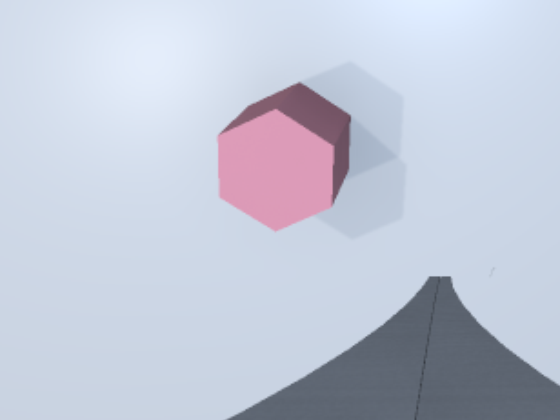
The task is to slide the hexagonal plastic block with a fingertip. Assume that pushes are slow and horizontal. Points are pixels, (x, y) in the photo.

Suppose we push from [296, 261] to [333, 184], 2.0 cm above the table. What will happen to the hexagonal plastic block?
It slides, and turns counterclockwise by about 25° (seen from above).
